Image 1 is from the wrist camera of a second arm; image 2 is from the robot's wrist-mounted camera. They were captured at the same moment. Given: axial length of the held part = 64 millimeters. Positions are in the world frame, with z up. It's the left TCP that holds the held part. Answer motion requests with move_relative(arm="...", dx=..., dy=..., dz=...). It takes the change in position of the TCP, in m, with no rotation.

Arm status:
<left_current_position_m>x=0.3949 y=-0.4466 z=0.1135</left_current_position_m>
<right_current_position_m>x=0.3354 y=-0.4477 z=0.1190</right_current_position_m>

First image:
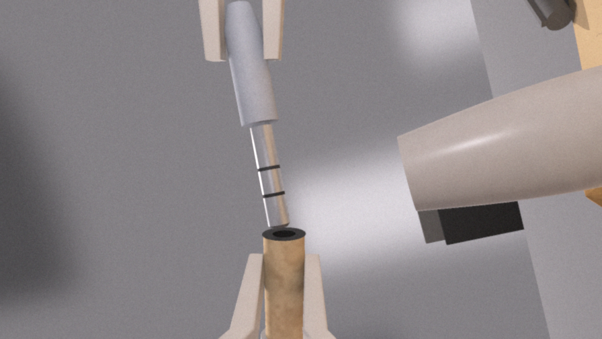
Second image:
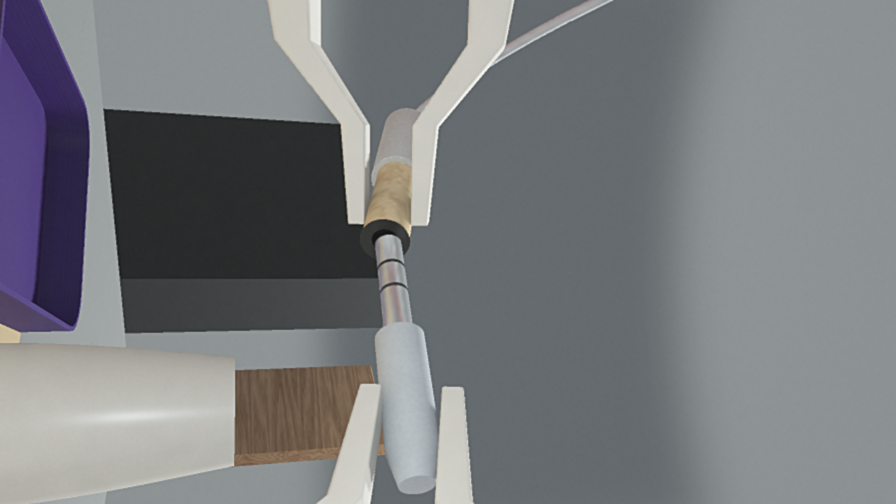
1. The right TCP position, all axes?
x=0.3354 y=-0.4477 z=0.1190
